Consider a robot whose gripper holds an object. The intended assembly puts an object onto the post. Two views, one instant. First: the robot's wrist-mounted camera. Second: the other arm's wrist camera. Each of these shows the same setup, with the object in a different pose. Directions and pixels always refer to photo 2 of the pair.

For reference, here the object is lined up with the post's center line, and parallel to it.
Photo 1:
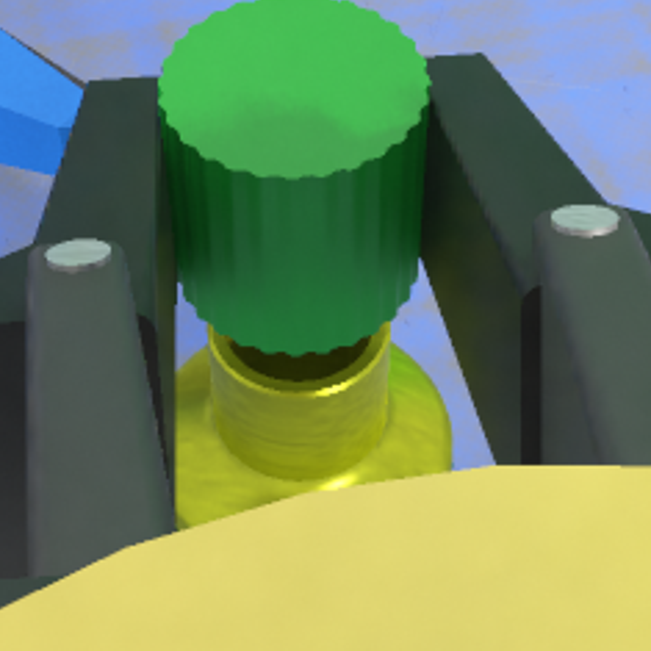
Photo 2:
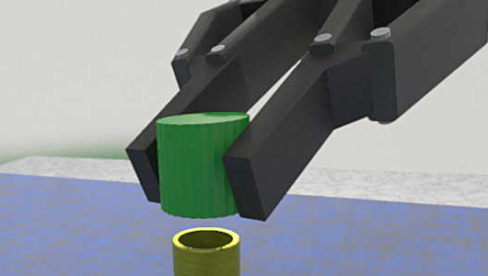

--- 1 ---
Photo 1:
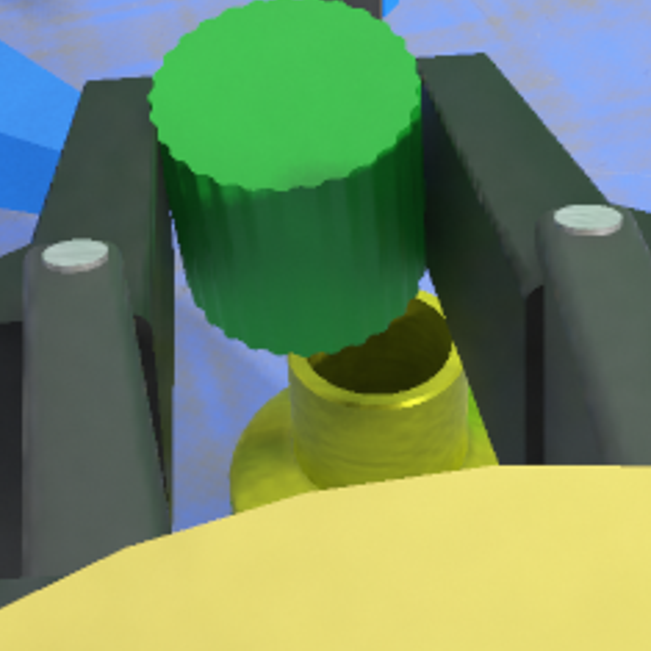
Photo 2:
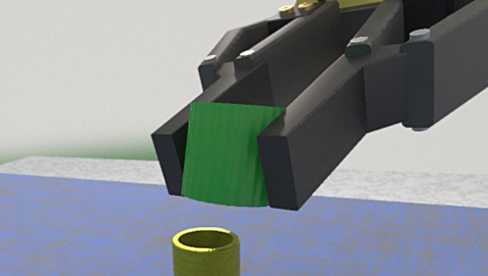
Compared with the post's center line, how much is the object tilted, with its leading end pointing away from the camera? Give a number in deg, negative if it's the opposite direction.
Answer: -6
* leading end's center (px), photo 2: (226, 197)

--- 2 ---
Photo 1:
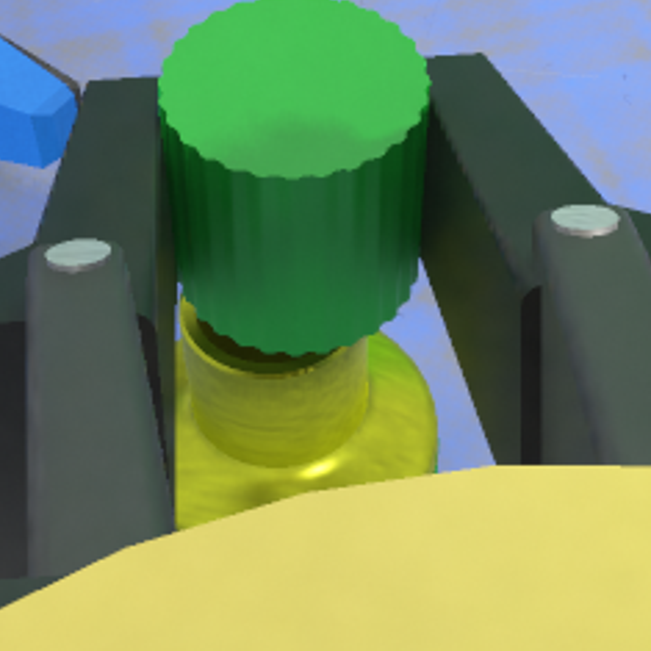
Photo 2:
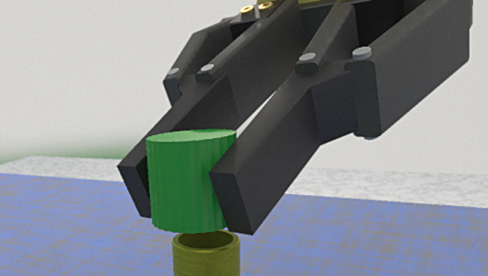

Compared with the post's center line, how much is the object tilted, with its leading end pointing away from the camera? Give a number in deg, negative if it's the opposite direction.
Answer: -2
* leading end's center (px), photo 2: (194, 220)
